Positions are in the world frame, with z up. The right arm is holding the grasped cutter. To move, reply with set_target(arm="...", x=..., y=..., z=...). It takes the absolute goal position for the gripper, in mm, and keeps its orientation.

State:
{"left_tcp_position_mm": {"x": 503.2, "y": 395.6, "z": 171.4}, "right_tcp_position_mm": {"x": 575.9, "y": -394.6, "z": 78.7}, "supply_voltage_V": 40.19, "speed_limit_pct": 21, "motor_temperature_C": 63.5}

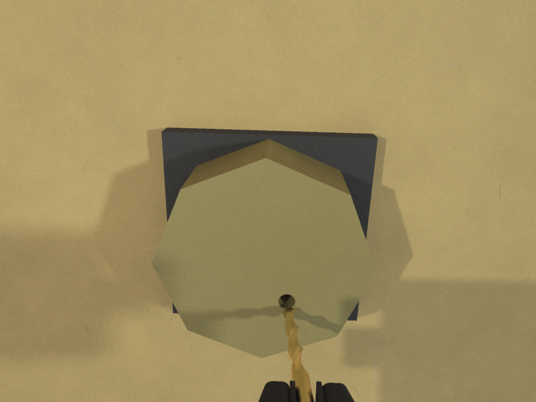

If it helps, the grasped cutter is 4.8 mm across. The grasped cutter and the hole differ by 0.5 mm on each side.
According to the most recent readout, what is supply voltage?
40.19 V
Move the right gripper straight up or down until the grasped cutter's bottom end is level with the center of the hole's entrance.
set_target(arm="right", x=575.9, y=-394.6, z=78.3)
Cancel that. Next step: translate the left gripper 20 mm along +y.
set_target(arm="left", x=503.2, y=415.6, z=171.4)
